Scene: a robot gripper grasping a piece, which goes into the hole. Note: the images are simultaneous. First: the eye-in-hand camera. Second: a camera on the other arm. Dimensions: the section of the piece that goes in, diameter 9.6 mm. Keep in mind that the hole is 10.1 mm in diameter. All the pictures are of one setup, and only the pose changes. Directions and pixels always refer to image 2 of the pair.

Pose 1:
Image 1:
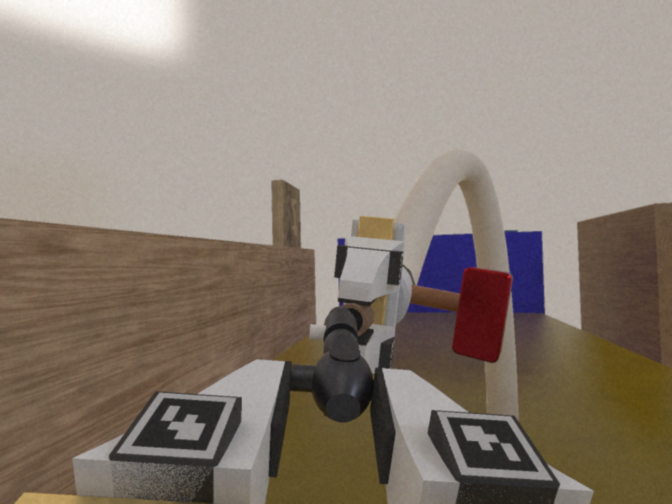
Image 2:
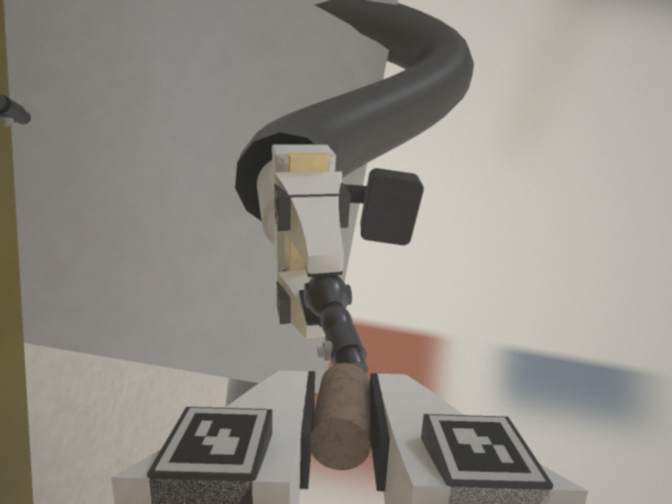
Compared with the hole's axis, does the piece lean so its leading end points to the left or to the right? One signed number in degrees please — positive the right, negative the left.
+19
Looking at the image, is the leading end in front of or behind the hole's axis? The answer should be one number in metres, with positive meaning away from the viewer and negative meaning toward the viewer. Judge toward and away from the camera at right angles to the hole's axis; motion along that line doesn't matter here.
+0.0024
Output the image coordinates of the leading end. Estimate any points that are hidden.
(354, 372)
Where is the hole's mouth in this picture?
(345, 384)
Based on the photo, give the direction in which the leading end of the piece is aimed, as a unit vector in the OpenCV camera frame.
[0.22, 0.49, -0.84]

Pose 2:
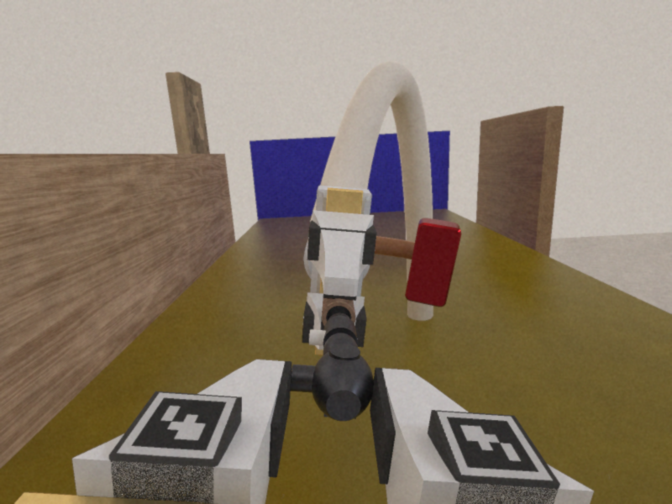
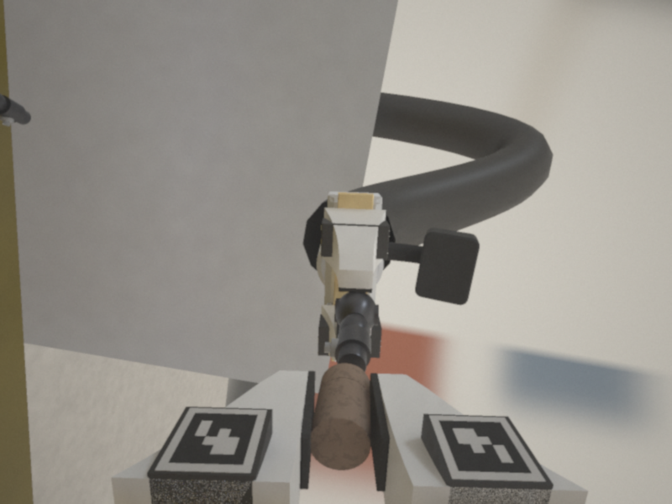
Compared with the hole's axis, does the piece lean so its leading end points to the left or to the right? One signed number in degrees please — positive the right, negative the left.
0
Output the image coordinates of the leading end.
(351, 366)
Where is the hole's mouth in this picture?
(345, 384)
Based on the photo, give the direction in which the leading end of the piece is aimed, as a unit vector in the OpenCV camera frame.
[-0.08, 0.25, -0.97]
